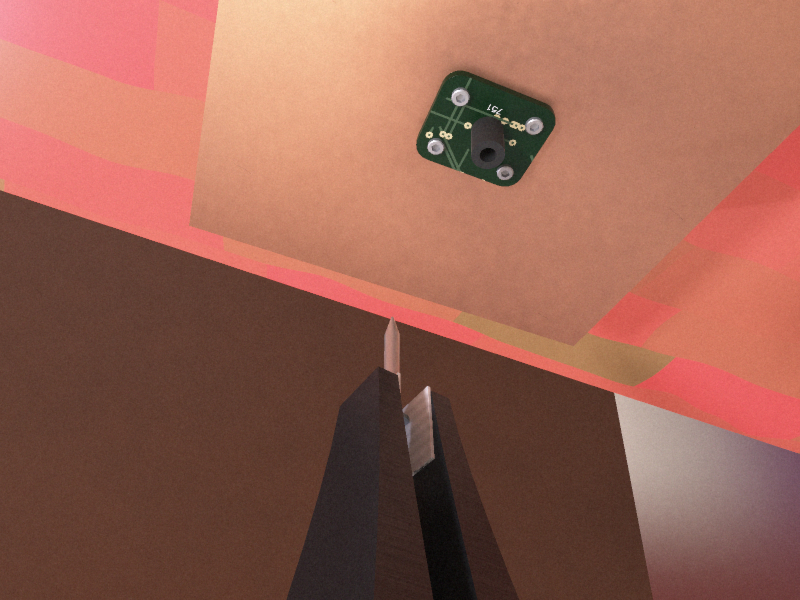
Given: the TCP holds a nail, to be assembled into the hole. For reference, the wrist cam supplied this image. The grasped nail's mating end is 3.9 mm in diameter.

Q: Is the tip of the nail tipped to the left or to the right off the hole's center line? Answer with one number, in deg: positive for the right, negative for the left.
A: -4
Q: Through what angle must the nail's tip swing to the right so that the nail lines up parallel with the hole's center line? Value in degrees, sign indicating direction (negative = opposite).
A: 4
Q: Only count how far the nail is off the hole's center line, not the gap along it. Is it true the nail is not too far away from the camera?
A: No
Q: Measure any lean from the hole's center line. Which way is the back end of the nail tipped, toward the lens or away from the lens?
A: Away from the lens
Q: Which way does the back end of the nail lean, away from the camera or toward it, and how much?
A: Away from the camera, 3 degrees.
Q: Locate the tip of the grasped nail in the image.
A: (392, 316)
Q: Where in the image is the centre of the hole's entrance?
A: (488, 155)
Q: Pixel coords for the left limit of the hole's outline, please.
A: (479, 154)
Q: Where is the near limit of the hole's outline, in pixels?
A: (488, 147)
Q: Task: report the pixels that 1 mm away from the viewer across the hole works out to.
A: 3.3
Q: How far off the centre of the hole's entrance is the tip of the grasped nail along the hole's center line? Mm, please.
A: 33 mm
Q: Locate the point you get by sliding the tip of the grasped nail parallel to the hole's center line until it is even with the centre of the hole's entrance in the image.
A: (402, 233)
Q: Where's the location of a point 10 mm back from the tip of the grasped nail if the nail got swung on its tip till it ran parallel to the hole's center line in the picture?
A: (389, 346)
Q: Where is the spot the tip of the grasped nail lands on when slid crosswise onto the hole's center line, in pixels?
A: (490, 239)
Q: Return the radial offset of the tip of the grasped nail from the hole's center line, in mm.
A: 37
